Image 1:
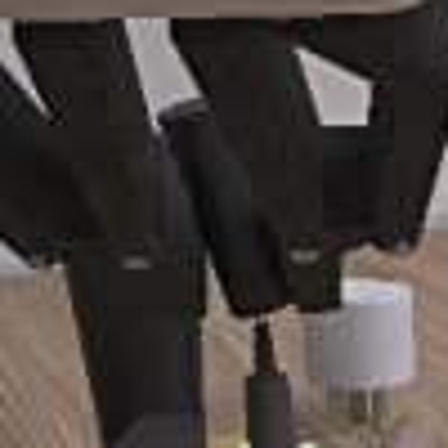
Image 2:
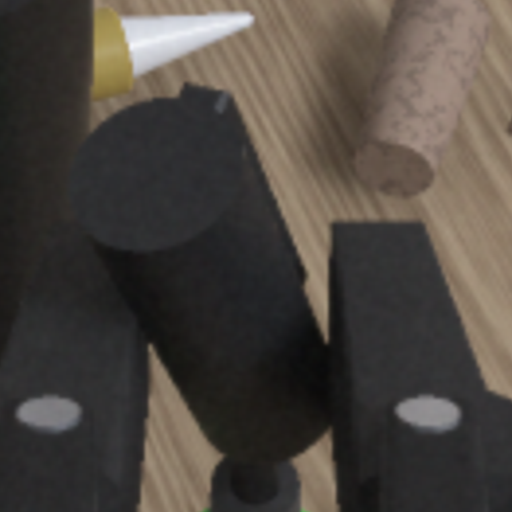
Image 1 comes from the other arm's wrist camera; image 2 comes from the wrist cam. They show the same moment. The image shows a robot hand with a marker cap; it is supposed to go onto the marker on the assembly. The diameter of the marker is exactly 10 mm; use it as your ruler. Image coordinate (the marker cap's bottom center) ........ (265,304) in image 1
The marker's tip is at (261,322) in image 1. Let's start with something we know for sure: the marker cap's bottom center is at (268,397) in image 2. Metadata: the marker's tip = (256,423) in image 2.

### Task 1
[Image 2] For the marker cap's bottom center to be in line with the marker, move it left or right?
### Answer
Left
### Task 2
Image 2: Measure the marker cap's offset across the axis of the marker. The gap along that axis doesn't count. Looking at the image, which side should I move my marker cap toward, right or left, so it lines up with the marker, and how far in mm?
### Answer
Left, 1 mm
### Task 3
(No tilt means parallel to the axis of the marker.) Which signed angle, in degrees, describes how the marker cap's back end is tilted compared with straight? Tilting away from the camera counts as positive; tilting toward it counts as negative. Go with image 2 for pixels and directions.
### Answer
-6.6°
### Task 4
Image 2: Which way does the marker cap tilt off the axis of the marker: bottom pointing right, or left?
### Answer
Right
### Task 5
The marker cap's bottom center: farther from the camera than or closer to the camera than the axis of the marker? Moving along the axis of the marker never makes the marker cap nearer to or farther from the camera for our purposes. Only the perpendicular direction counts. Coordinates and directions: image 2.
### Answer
Farther
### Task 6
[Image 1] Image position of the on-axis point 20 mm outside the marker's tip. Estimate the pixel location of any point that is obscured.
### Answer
(251,219)
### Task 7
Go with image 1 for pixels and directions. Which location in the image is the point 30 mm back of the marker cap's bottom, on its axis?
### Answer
(211,156)
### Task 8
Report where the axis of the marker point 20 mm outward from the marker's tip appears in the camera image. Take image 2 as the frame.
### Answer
(257,300)
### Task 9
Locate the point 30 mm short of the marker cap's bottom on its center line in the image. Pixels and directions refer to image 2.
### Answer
(186,235)
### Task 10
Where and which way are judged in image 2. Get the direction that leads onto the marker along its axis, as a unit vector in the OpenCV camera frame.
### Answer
[0.00, 0.58, 0.81]
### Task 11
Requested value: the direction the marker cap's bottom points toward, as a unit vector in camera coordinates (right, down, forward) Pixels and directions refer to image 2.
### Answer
[0.24, 0.47, 0.85]
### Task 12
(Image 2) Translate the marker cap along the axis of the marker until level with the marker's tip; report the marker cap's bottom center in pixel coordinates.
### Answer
(268,416)
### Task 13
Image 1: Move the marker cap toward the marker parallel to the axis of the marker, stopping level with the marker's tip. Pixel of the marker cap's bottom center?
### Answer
(267,320)
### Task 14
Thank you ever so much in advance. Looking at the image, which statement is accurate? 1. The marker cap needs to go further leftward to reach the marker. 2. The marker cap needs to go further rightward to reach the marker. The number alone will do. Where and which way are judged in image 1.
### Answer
1
